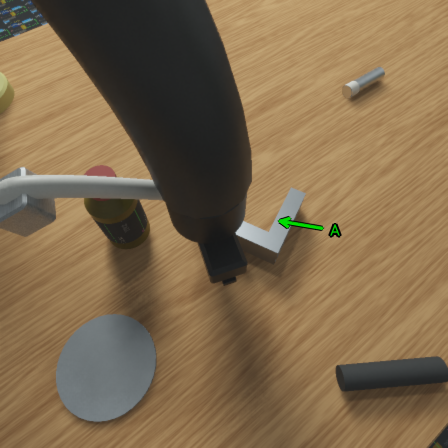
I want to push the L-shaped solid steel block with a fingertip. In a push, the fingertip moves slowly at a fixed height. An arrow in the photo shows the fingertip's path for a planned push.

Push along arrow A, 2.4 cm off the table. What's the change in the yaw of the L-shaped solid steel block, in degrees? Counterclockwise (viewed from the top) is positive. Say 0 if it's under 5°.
8
